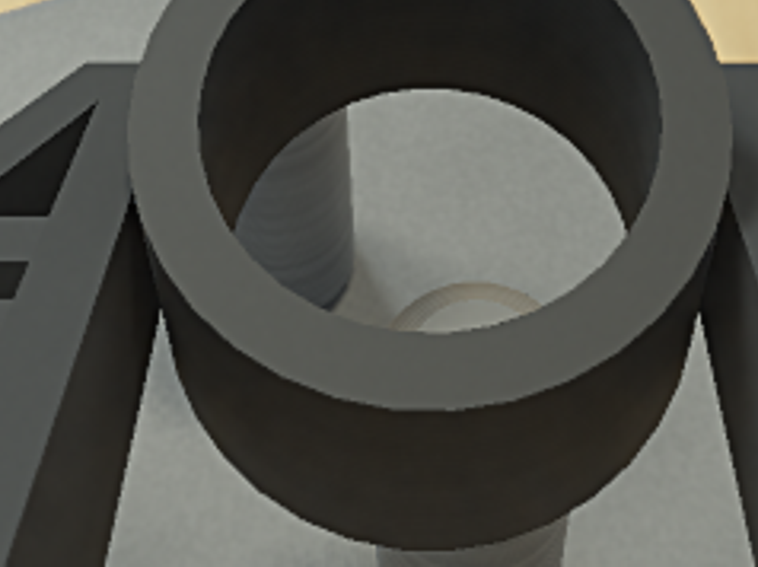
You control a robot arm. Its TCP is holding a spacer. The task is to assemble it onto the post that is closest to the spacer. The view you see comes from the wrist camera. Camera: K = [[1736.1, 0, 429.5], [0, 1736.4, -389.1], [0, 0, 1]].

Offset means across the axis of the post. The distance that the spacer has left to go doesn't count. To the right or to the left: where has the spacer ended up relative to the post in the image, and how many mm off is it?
To the left, 2.7 mm
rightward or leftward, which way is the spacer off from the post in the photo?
leftward
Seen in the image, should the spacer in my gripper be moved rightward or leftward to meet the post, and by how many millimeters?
Rightward, 2.7 mm
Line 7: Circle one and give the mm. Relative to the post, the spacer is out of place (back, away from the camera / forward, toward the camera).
Back, away from the camera, 3.8 mm
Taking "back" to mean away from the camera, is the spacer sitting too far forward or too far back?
too far back
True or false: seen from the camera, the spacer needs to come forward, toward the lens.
True
